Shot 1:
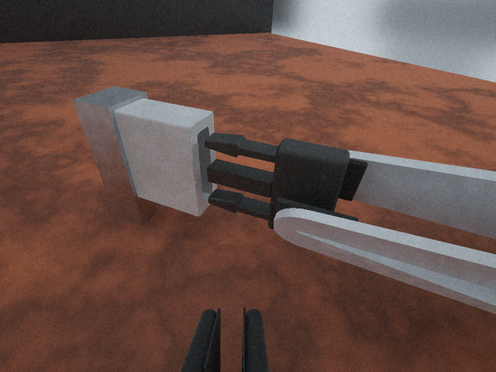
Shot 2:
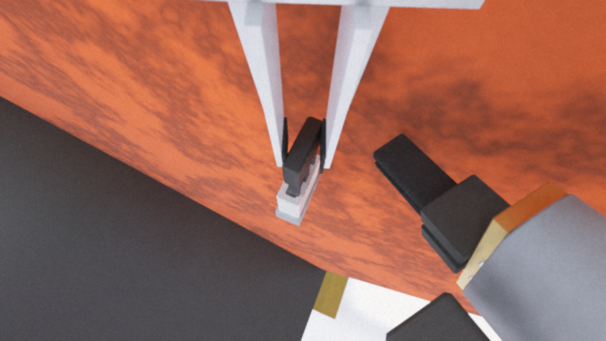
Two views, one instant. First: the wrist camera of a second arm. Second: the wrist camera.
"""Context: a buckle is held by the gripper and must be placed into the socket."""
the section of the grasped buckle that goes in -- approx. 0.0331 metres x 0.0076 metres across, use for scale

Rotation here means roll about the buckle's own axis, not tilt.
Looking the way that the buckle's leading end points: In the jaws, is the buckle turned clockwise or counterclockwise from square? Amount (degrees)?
clockwise, 23°
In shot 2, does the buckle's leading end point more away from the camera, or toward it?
away
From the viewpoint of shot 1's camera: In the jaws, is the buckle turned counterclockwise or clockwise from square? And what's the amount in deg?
clockwise, 23°
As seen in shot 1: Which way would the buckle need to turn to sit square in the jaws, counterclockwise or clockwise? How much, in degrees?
counterclockwise, 23°
